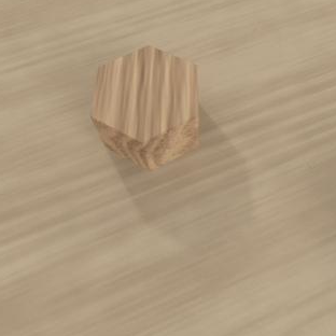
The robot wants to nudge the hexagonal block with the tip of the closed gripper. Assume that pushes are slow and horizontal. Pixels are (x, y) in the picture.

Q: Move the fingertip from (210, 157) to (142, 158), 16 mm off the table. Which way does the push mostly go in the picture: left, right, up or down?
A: left

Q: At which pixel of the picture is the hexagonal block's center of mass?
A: (149, 108)

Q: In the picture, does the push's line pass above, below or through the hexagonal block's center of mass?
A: Below it

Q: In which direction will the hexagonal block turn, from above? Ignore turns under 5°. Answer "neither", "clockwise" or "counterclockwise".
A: clockwise
